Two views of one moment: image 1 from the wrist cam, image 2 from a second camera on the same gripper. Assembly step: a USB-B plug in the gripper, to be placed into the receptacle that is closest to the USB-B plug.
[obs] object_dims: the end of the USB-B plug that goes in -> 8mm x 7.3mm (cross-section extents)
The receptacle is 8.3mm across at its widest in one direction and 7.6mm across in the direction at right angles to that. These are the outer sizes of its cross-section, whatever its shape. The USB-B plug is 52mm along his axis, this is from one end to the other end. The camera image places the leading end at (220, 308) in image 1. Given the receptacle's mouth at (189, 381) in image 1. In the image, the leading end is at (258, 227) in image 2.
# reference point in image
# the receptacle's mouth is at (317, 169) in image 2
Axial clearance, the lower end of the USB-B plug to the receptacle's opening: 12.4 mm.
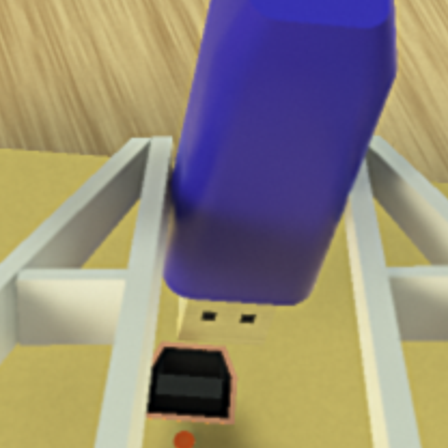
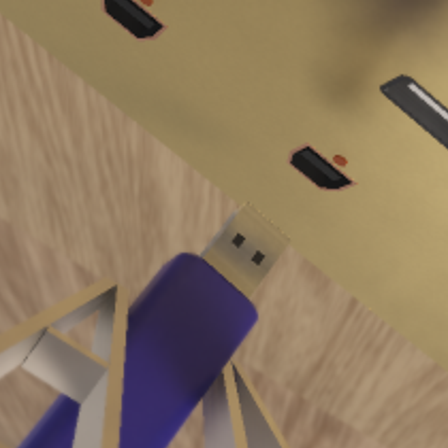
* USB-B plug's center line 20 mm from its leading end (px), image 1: (251, 203)
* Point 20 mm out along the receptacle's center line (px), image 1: (196, 264)
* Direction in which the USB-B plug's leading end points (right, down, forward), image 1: [-0.17, 0.60, 0.79]
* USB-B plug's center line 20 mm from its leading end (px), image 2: (177, 334)
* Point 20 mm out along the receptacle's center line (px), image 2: (246, 282)
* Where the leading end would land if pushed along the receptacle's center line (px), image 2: (302, 159)
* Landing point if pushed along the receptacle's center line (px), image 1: (215, 377)
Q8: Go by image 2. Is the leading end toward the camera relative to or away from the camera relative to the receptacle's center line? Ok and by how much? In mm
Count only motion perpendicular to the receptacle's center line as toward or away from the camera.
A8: 0.0 mm
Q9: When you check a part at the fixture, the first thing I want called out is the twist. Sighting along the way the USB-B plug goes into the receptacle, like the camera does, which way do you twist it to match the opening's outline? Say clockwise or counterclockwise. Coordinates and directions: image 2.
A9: clockwise
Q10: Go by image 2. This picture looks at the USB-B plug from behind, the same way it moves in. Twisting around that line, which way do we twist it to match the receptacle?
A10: Clockwise.
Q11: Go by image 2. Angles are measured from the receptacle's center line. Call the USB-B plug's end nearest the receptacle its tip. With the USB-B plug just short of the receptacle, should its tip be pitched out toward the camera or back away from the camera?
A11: Out toward the camera
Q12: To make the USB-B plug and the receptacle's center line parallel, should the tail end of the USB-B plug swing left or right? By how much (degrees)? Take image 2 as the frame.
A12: 3.5 deg right
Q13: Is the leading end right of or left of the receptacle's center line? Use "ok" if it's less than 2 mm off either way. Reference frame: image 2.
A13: Left
